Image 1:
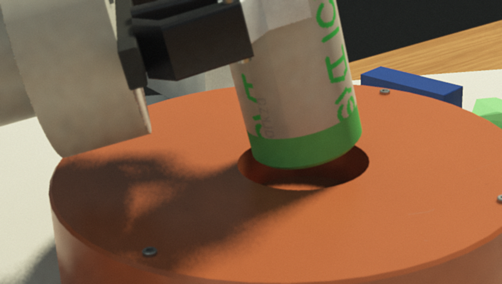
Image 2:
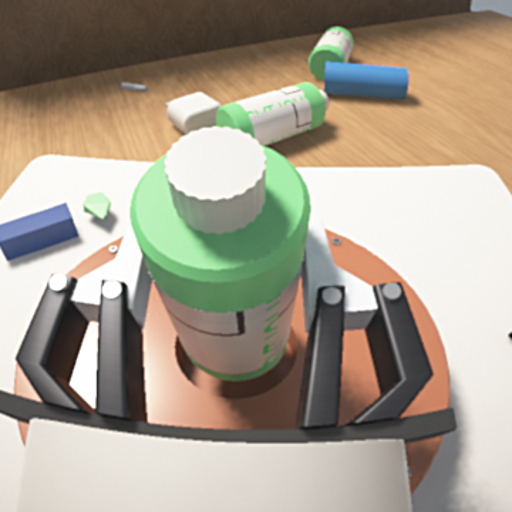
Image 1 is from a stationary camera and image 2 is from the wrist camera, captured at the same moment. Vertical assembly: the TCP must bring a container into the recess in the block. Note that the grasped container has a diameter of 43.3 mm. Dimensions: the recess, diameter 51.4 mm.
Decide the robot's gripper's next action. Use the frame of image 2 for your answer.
Tilt the container's rear end 11.0° away from the camera, pivoting on its lower end. Then guide it straight in.
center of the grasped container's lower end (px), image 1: [307, 144]
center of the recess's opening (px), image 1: [303, 161]
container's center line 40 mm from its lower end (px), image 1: [285, 49]
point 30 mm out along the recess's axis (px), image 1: [301, 88]
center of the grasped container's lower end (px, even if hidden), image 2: [235, 333]
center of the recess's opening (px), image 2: [235, 345]
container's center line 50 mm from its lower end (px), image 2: [228, 279]
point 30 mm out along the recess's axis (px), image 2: [232, 306]
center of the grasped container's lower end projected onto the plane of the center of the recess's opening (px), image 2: [236, 341]
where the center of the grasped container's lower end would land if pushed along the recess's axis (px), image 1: [308, 160]
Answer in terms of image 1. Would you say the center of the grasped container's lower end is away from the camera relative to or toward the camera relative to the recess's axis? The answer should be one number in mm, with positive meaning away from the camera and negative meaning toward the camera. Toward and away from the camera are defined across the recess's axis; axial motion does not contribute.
0.4
